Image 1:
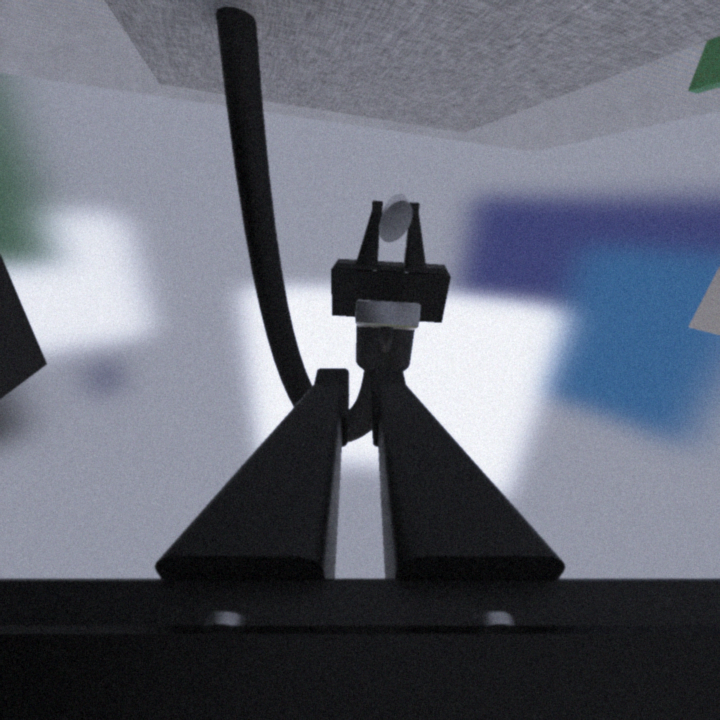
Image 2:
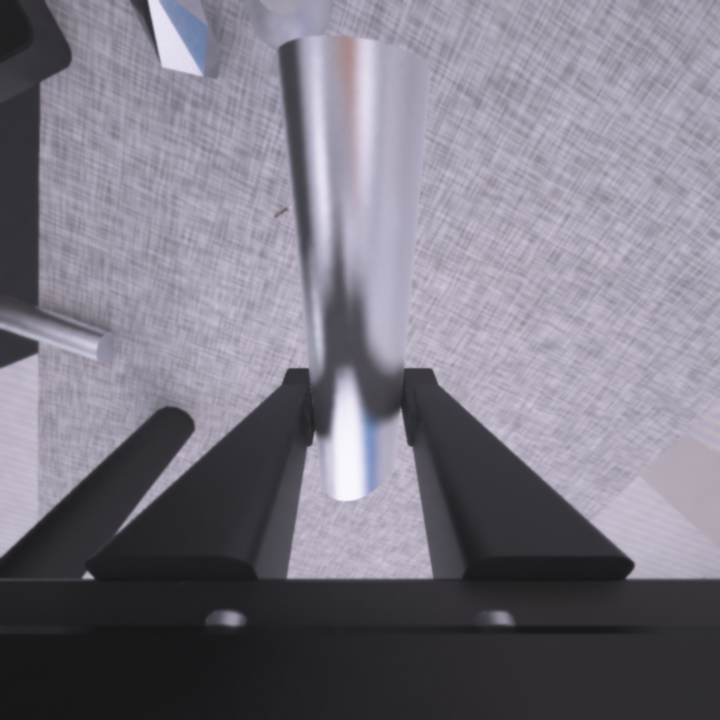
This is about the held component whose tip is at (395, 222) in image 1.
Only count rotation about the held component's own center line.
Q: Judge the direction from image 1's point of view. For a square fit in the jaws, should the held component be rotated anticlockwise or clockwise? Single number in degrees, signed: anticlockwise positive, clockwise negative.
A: 30
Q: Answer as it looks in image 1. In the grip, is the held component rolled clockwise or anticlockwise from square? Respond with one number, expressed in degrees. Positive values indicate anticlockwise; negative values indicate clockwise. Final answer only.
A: -30
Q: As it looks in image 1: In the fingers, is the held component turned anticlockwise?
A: No
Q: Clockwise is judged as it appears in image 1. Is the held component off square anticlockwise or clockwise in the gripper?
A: Clockwise
